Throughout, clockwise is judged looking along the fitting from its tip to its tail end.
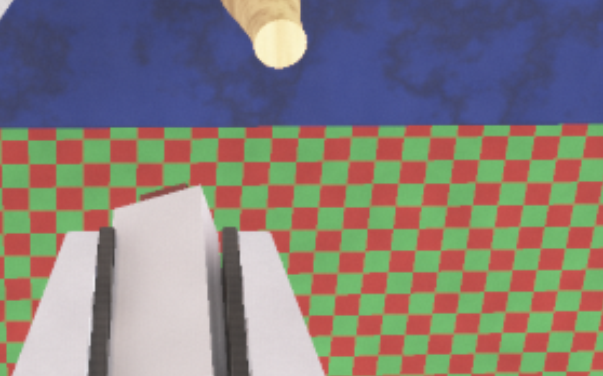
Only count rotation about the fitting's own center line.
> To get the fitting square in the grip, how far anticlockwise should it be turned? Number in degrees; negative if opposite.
18
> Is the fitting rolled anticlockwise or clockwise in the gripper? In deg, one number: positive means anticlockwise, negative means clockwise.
-18
